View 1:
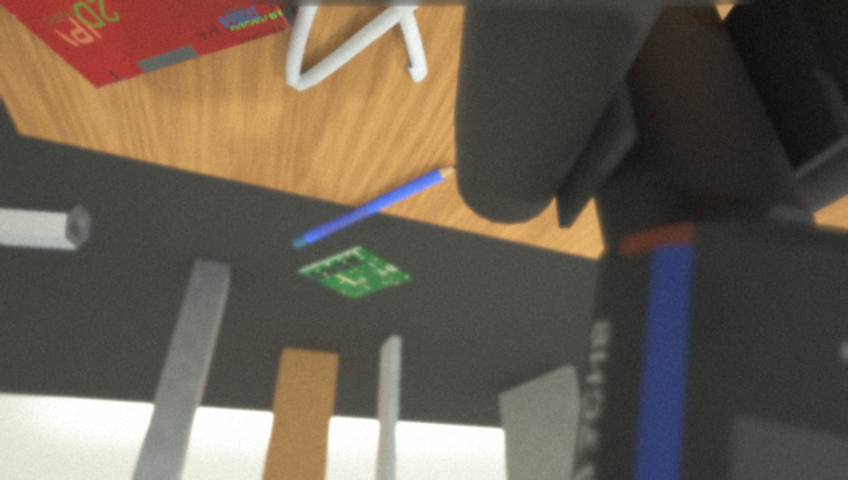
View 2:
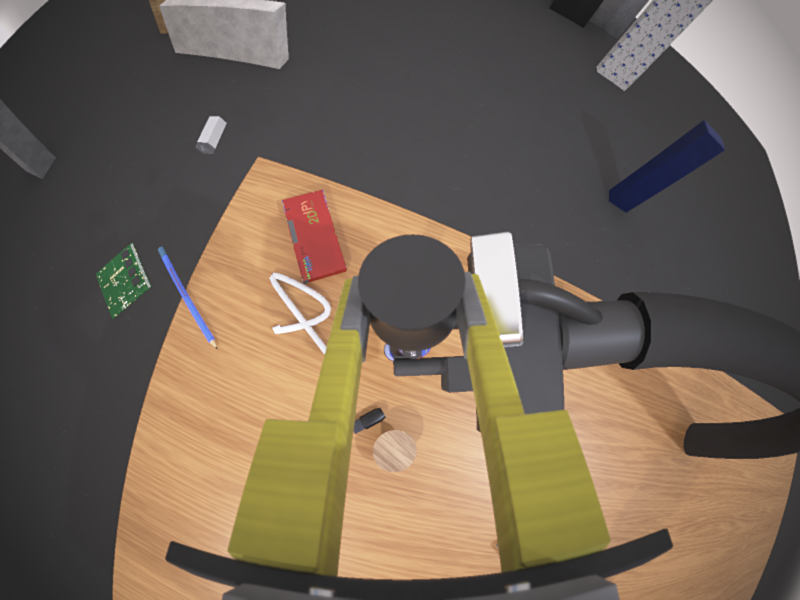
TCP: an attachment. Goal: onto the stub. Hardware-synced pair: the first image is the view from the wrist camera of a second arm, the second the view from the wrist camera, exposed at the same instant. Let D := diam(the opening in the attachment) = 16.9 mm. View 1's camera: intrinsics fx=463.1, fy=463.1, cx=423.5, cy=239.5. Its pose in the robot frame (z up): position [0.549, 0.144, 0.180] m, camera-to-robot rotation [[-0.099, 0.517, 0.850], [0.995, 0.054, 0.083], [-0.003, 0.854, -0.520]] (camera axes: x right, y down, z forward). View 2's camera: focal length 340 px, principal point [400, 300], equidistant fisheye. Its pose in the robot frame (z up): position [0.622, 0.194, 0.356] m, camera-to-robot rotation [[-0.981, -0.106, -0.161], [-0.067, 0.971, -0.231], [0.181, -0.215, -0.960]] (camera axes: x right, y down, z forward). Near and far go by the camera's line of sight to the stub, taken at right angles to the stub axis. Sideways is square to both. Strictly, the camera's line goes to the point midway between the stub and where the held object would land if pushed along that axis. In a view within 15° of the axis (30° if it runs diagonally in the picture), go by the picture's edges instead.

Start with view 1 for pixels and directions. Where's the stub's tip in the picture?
[703, 252]
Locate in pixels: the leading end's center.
[739, 272]
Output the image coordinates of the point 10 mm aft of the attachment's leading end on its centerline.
[735, 404]
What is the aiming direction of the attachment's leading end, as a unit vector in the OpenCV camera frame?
[0.23, -0.93, 0.30]
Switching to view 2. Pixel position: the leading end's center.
[414, 342]
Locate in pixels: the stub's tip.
[409, 342]
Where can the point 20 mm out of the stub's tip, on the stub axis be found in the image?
[414, 338]
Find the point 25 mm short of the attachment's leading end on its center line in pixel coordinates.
[413, 327]
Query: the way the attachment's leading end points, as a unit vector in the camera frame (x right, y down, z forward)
[0.05, 0.43, 0.90]
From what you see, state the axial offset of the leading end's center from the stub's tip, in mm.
3.0 mm
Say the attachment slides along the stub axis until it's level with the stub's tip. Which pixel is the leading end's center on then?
[413, 342]
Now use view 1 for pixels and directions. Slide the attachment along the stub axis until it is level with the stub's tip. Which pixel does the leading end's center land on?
[727, 238]
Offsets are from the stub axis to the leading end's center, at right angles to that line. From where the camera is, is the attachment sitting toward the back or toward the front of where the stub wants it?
front
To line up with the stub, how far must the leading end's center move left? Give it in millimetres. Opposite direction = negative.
+1.9
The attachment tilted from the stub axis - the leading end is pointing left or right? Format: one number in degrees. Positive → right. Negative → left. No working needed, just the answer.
+17
